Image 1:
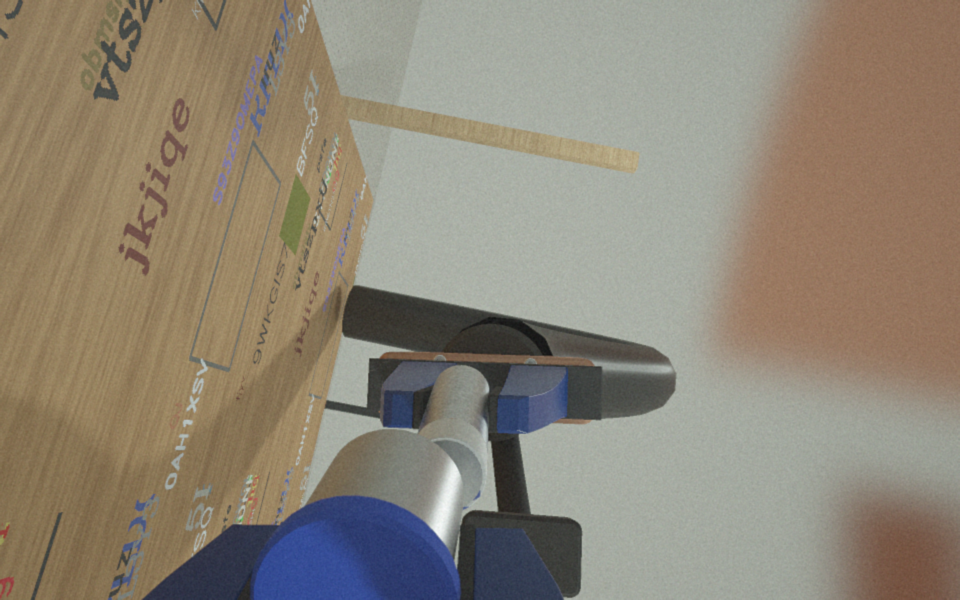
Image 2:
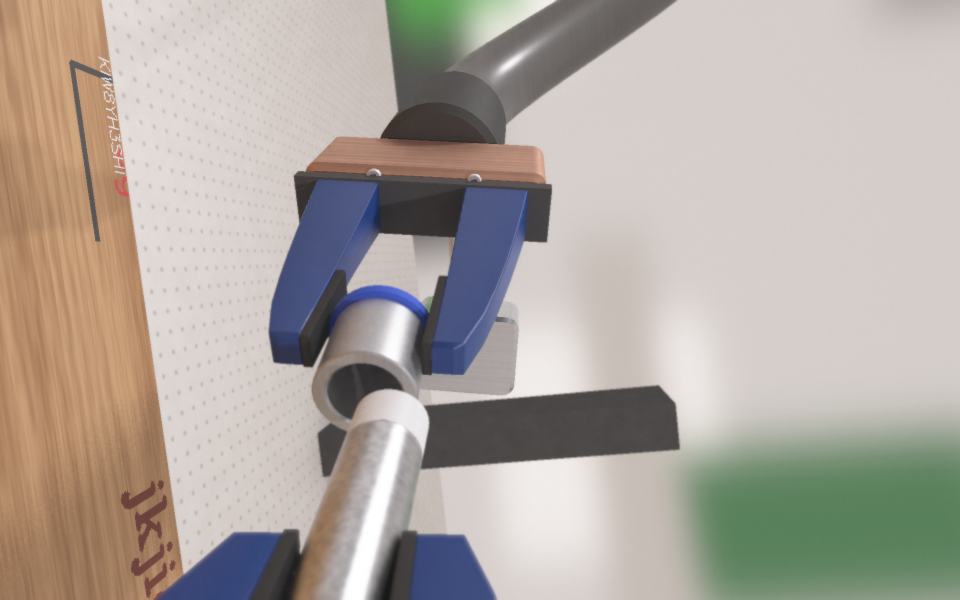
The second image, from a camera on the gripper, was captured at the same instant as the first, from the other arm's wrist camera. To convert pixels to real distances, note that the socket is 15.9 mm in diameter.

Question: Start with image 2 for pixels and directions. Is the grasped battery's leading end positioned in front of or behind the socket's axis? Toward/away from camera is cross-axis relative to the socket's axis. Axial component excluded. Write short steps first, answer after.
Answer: Image 2: tip at (392, 419), socket at (364, 395)
Image 1: tip at (445, 476), socket at (395, 492)
Let g be the gap along the axis, d the offset away from image 2's camera, and s the offset to the right in image 2
s ≈ 6.4 mm
In image 2 it looks 3.1 mm out along the axis: 0.64 g + 0.76 d - 0.03 s = 3.1
In image 1 it looks 7.3 mm across the axis (right is positive): -0.54 d + 0.84 s = 7.3
Solving: g = 9.4 mm, d = -3.6 mm
Answer: In front
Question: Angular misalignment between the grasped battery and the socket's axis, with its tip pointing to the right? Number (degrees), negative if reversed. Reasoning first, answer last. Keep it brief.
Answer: Tip at (392, 419)
30 mm back along its center line: (357, 540)
If it were straight, that would be at (366, 552)
The difference has a component of 11.2 px to the left
At about 6.71 px/mm, that's 11.2 / 6.71 = 1.7 mm
Its rear end leans asin(1.7 / 30) = 3° that way, so its tip points to the right
Answer: 3
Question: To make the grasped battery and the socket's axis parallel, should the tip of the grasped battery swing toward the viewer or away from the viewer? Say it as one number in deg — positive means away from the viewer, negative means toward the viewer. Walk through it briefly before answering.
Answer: If it were straight, the grasped battery would be seen about 42° from end-on
It's seen about 38° from end-on
Its rear end leans 42 - 38 = 4° toward the viewer, so its tip points away from the viewer
Answer: -4
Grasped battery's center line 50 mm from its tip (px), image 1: (461, 392)
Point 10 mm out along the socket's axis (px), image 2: (356, 428)
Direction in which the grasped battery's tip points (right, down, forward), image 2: [0.04, -0.42, 0.90]
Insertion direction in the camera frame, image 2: [0.01, -0.50, 0.87]
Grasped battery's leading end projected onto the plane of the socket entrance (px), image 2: (398, 389)
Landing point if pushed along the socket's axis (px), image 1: (438, 505)
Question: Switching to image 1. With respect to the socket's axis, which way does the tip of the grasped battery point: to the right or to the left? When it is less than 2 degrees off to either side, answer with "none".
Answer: none
